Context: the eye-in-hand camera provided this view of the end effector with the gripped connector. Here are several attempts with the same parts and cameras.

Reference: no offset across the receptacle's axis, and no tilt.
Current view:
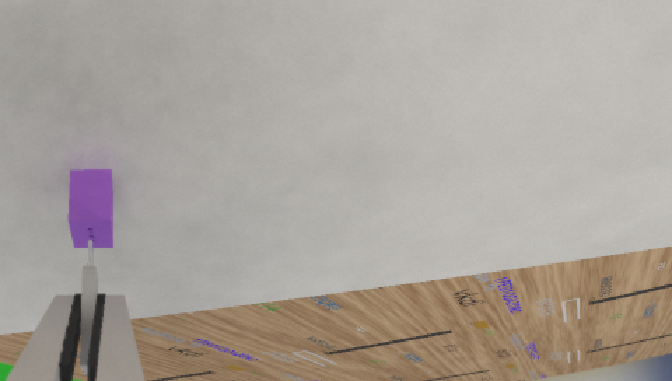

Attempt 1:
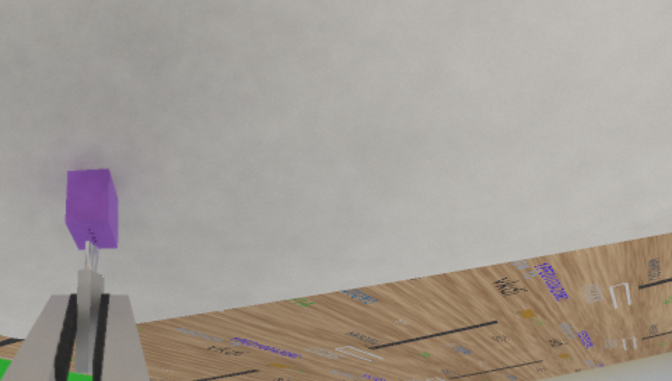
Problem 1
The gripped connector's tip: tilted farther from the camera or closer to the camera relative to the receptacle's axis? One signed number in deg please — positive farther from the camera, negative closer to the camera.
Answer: -11
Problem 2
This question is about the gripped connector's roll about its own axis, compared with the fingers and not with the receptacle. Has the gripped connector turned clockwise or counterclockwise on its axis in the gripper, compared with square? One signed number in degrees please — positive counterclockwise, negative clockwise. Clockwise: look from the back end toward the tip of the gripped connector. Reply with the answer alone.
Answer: 15
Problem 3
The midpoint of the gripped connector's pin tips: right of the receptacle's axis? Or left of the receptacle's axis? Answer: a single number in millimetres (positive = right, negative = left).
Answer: 0.0

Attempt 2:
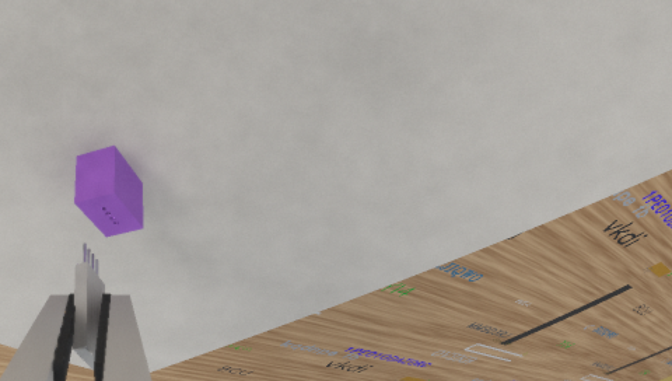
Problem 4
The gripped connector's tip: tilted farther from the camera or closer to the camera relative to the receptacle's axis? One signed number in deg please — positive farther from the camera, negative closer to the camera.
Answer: 10
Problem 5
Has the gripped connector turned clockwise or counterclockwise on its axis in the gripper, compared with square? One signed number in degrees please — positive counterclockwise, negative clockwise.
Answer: 22
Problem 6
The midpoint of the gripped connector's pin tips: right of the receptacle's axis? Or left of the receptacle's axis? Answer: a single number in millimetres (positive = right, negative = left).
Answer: -5.0

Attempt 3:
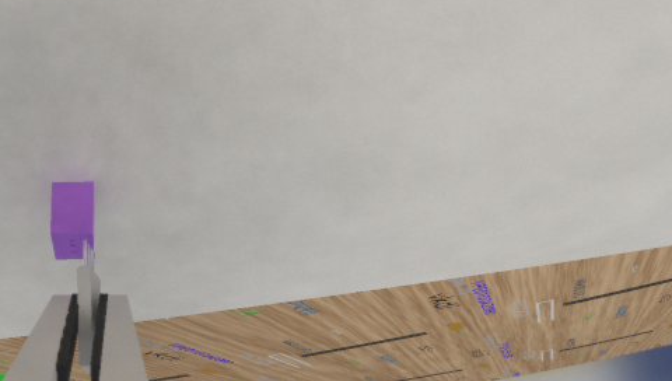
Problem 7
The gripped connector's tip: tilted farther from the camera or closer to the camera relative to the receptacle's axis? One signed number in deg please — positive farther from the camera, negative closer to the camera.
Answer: 0
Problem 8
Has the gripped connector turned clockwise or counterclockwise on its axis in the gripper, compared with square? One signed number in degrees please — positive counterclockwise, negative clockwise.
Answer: 11
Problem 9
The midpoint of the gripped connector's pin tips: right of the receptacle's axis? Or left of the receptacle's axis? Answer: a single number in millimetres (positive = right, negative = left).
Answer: 4.0

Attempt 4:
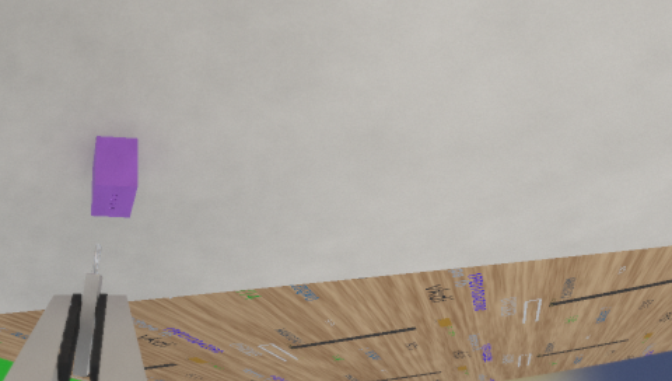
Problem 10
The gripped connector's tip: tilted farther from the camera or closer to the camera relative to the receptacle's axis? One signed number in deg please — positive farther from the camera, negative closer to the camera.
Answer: -19
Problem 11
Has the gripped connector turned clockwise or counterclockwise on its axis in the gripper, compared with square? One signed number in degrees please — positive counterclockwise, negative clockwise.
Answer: 1
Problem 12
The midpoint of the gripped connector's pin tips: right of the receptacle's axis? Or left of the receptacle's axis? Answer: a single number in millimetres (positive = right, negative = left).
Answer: -3.6
